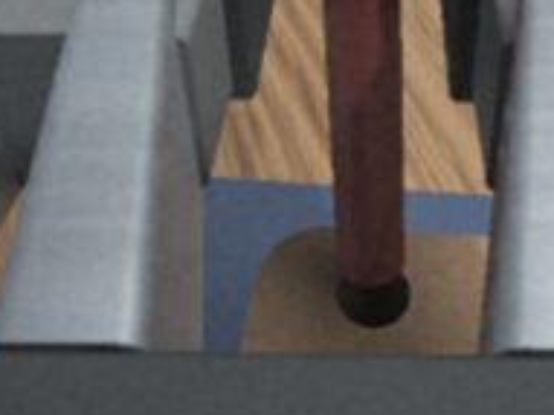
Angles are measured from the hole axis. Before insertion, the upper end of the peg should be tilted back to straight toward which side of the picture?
Right
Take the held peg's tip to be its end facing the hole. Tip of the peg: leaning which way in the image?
Right
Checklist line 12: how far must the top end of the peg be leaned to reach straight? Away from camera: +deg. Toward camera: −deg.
-11°
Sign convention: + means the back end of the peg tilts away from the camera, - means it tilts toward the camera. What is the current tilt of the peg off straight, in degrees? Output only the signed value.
+11
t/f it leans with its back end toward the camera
false
